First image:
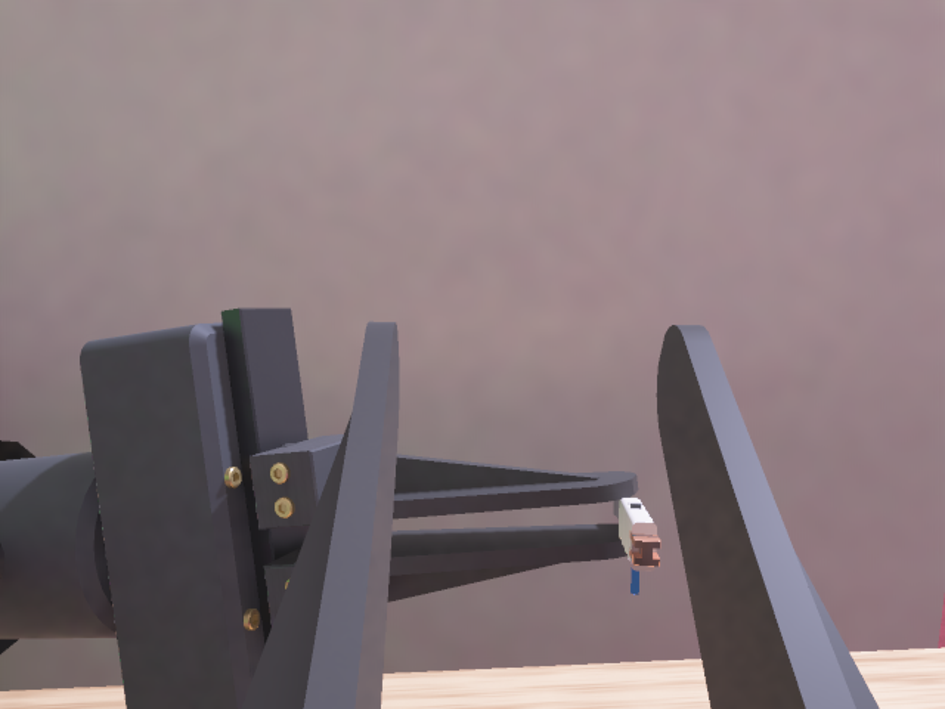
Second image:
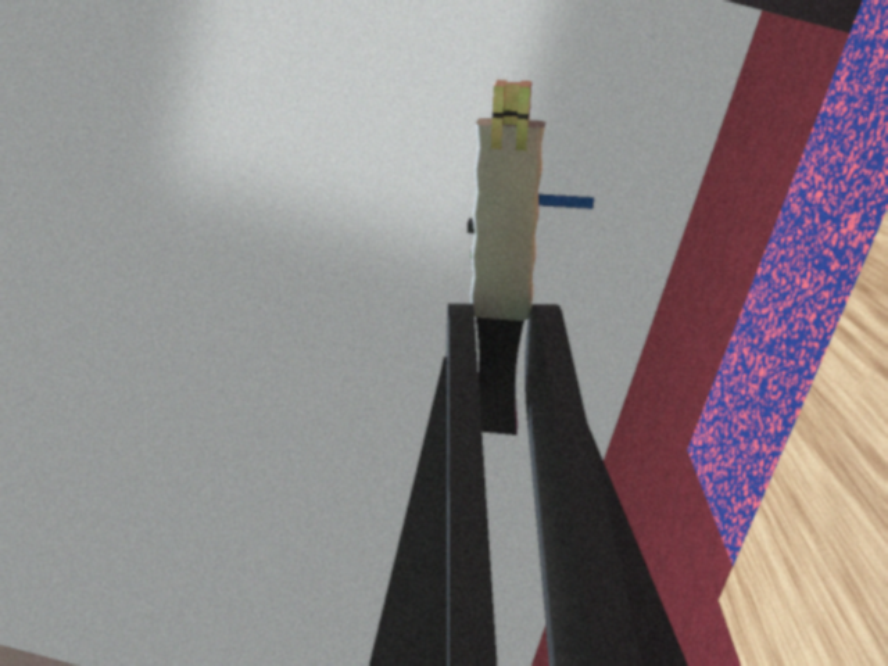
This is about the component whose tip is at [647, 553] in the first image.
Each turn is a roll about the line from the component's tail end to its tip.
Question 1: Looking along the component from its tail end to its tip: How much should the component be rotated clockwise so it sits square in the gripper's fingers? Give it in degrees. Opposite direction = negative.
+9.0

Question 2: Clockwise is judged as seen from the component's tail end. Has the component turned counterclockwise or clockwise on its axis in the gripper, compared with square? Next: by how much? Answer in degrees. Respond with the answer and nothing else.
Counterclockwise, 9.0 degrees
